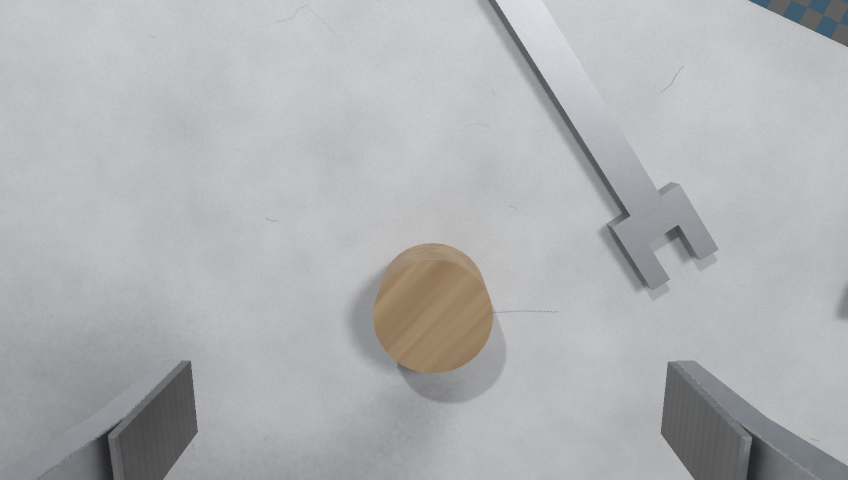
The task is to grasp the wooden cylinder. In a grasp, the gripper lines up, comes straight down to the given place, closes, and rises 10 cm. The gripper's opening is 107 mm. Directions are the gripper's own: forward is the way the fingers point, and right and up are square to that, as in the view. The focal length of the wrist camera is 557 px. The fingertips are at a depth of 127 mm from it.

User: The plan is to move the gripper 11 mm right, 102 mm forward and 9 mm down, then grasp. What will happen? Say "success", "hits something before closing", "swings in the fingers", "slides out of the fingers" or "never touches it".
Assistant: success
